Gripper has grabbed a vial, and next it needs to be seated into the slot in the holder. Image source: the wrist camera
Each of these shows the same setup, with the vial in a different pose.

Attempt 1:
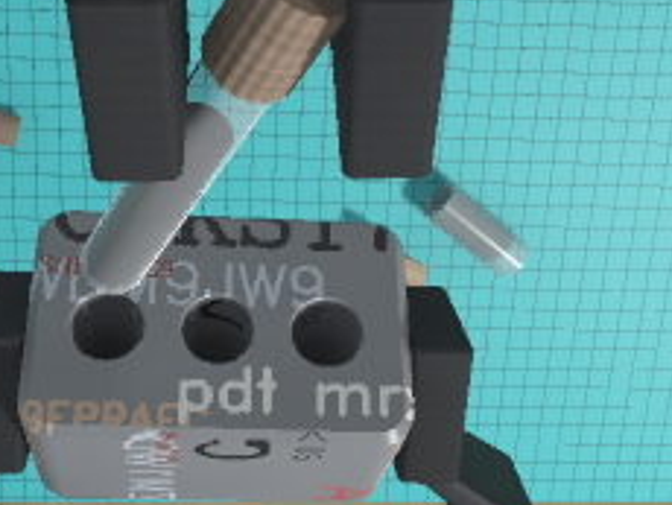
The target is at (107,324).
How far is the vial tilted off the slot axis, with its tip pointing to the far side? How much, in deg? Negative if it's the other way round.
-1.3

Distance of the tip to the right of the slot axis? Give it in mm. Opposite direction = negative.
1.1

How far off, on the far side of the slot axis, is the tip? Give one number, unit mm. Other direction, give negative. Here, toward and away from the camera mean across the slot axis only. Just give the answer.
1.6

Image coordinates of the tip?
(109,267)

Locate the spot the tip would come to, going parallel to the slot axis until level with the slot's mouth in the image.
(114,314)

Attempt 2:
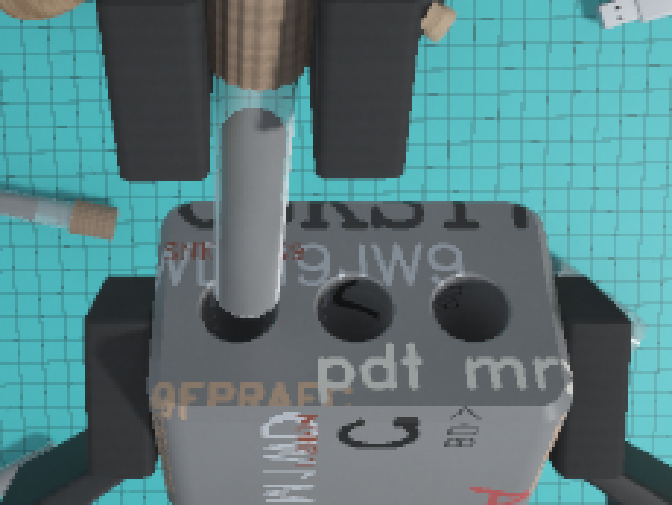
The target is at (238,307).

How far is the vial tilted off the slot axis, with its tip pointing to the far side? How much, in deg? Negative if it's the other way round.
0.0

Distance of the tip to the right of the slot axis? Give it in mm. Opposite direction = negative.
1.3

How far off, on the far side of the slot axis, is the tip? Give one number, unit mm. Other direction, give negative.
0.5

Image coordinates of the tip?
(247,293)

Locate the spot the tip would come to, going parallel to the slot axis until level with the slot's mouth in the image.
(247,303)

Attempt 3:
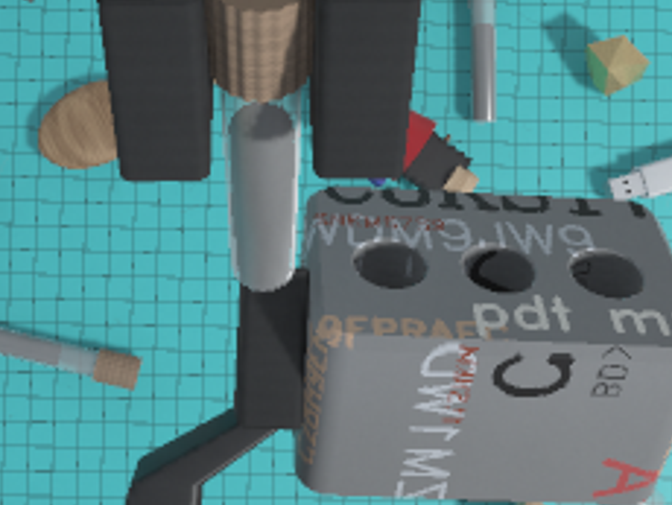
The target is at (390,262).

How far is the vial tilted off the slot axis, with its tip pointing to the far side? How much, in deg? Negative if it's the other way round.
21.6

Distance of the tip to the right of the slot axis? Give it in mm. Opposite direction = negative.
-18.2

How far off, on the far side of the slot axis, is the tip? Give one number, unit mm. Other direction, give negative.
-9.0

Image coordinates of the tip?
(263,265)

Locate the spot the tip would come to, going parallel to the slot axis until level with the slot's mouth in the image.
(261,286)
